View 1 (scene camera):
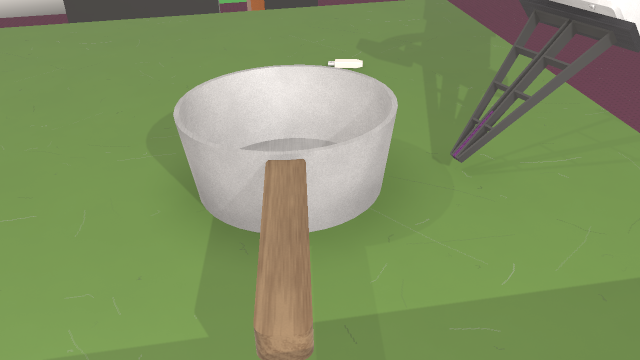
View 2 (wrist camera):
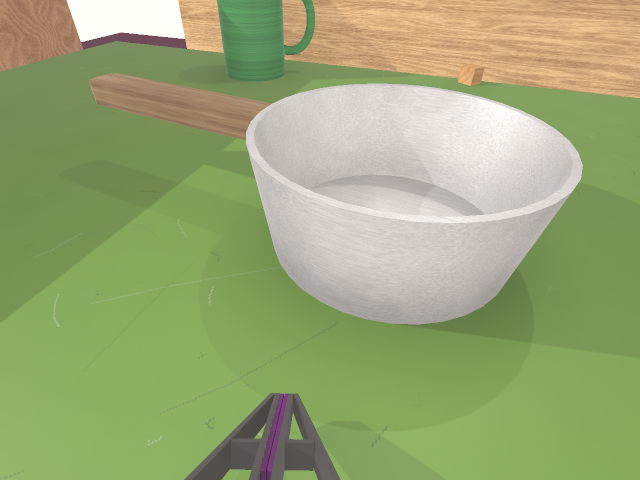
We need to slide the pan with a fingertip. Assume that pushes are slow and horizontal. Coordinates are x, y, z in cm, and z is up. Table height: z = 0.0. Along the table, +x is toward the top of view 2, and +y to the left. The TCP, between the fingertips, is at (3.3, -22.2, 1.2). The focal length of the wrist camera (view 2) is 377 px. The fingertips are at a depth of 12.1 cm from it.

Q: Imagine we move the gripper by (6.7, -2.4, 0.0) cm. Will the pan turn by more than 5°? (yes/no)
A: no
